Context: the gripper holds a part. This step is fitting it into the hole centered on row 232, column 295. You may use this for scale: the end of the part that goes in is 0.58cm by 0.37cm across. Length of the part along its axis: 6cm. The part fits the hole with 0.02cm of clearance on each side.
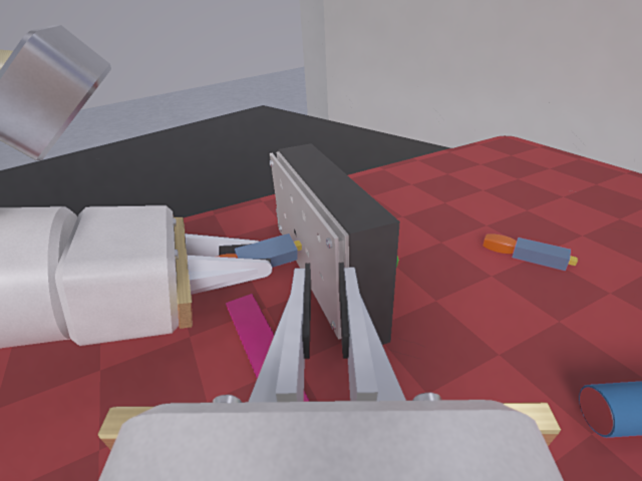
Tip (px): [300, 244]
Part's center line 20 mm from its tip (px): [269, 253]
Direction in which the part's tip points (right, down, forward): [0.91, -0.27, 0.31]
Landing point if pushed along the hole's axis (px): [302, 243]
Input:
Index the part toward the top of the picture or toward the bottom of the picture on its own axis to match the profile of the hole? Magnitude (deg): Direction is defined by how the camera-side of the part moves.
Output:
Hard to tell from this view: somewhere between 55° up and 5° up. I'd look again from closer, or from another side.
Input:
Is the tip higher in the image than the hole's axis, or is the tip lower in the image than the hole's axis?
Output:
Lower
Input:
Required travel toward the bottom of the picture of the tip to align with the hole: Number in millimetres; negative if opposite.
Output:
-8.2
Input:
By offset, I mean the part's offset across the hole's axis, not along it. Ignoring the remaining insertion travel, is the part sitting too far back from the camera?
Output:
No.
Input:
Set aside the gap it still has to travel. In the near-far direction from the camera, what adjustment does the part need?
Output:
Move it farther from the camera.
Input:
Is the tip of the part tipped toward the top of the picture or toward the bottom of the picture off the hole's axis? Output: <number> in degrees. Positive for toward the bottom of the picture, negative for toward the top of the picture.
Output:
-2
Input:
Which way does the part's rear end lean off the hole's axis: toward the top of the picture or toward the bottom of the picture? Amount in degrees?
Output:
2° down
